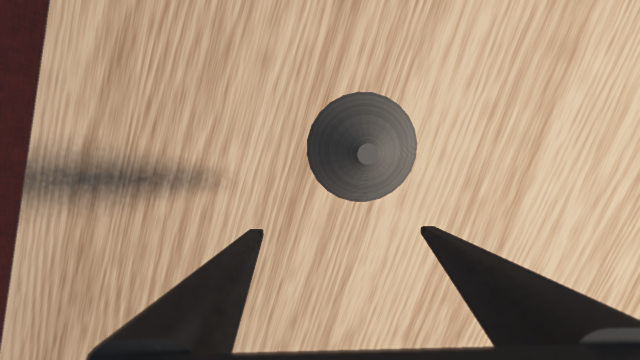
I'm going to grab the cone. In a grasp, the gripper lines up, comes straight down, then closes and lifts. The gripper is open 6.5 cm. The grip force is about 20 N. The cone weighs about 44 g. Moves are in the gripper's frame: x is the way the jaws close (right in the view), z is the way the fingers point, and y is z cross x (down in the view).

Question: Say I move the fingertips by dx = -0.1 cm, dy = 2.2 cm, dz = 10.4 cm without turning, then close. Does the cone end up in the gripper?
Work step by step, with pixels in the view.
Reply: Open fingertips: (281, 210) and (374, 208)
Their height above the table: 0.4 cm
Way in: clear.
Between the pads: nothing. They close 0.7 cm to the side of it.
Answer: No

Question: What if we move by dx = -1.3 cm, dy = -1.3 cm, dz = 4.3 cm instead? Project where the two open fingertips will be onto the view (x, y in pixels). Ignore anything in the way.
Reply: (248, 180) and (373, 179)

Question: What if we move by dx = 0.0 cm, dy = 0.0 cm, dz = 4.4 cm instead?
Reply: (273, 203) and (396, 201)

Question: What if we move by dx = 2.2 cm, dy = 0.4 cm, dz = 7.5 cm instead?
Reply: (314, 196) and (419, 194)

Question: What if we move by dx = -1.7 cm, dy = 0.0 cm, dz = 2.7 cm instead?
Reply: (234, 214) and (368, 212)
